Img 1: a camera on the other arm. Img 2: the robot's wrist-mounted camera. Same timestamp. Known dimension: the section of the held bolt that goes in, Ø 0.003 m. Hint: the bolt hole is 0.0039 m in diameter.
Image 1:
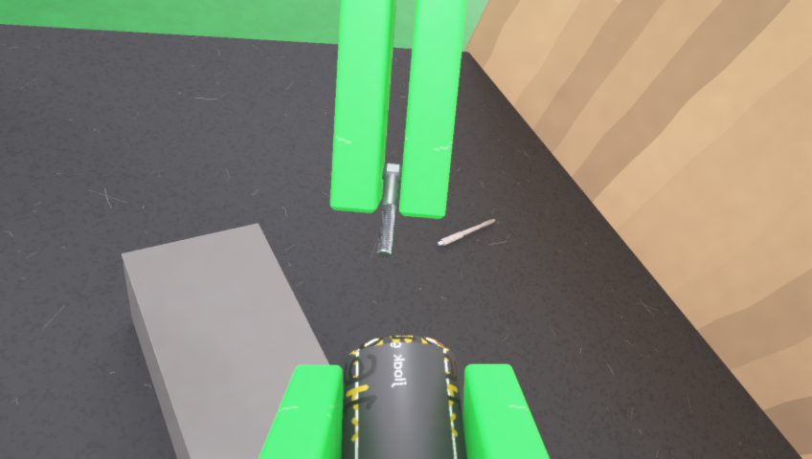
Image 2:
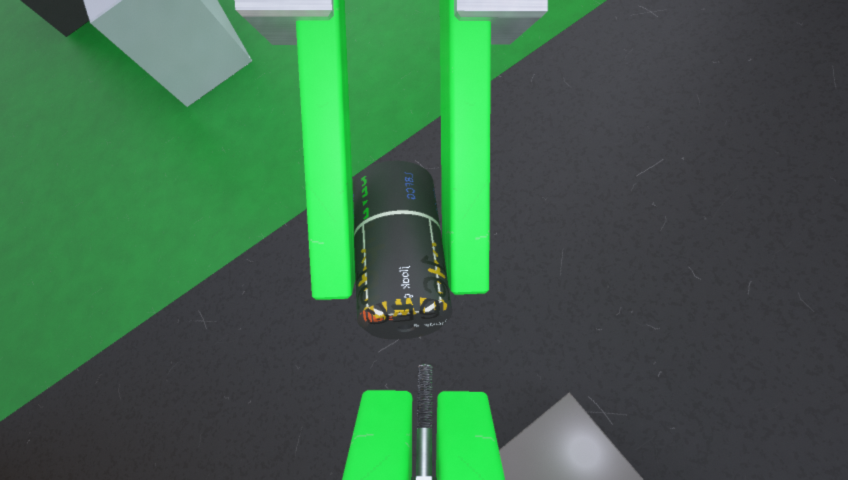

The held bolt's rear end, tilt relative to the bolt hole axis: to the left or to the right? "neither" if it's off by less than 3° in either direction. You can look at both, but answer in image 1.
Right
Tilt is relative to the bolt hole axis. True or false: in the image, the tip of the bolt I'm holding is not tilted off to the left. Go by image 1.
False
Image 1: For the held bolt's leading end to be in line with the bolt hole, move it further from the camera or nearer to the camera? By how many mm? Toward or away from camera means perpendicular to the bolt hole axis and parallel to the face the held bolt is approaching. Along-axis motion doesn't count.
17.5 mm further
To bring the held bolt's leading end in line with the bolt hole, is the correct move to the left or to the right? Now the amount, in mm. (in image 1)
2.4 mm right
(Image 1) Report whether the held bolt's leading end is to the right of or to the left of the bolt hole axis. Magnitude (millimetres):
2.4 mm left
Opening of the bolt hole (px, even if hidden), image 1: (399, 354)
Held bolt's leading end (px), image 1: (383, 254)
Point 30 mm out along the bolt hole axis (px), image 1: (394, 238)
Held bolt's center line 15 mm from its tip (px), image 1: (390, 196)
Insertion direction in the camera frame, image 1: [0.05, 0.83, -0.56]
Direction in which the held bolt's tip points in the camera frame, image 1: [-0.07, 0.82, -0.56]
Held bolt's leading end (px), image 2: (425, 366)
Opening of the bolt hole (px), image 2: (405, 328)
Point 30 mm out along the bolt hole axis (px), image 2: (418, 459)
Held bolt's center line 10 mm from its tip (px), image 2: (424, 418)
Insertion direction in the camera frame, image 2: [-0.11, -0.86, 0.51]
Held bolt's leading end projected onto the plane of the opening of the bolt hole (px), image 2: (417, 298)
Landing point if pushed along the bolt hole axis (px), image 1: (386, 323)
